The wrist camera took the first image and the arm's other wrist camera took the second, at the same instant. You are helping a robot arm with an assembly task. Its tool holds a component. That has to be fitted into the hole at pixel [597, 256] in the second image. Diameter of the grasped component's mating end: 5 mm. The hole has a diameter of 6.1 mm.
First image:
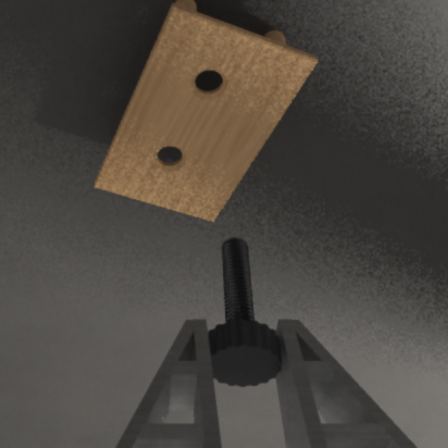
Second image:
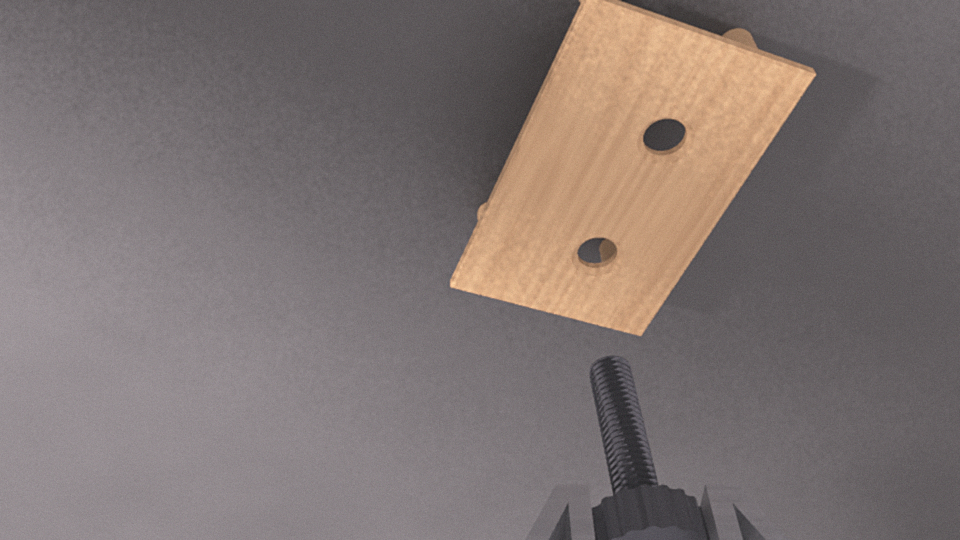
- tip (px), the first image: (234, 245)
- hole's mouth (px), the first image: (209, 84)
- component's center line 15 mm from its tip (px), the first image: (239, 310)
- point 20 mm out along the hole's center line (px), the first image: (215, 140)
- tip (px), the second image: (609, 369)
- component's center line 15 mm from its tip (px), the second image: (632, 472)
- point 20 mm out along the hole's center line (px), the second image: (614, 351)
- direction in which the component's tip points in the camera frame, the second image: [-0.06, -0.65, 0.76]
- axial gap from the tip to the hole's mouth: 35.3 mm
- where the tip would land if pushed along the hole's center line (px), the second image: (578, 188)
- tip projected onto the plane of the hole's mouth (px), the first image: (221, 132)
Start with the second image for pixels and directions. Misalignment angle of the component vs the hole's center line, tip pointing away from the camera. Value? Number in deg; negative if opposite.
0
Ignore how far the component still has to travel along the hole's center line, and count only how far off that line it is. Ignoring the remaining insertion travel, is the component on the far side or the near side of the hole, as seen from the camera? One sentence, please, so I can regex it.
It is on the near side.
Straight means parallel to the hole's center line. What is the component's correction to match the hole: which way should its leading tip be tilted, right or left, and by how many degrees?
Right, 2 degrees
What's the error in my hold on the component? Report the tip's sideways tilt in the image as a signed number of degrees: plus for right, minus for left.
-2°
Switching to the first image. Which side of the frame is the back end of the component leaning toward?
Left
